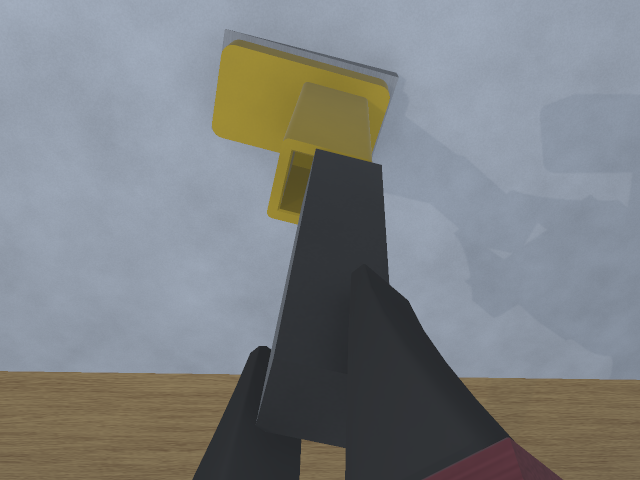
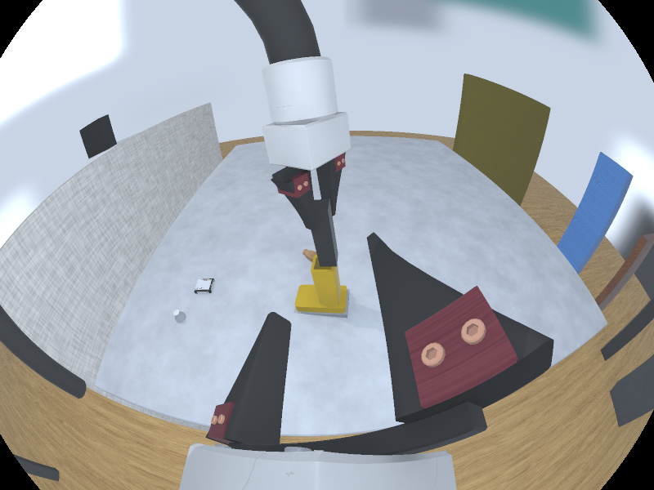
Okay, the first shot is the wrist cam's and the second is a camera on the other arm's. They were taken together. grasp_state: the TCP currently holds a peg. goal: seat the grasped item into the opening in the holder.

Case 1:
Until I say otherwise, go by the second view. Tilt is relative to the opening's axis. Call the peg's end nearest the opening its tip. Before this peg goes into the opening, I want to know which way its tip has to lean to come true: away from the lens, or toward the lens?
Toward the lens
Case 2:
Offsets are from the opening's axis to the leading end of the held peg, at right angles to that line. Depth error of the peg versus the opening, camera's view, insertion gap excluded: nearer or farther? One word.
farther
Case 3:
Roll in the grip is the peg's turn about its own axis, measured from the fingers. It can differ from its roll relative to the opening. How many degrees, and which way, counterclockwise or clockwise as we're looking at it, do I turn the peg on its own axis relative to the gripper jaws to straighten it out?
30 degrees clockwise
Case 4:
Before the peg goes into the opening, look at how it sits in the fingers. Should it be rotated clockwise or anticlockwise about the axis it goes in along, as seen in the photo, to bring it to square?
It should be rotated clockwise.
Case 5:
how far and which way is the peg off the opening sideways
7.6 mm right
